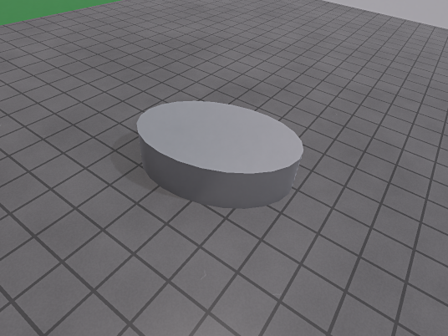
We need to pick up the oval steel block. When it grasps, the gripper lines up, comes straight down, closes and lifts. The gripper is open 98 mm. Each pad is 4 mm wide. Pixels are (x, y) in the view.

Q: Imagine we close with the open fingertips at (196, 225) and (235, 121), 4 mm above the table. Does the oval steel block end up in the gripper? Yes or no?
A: Yes
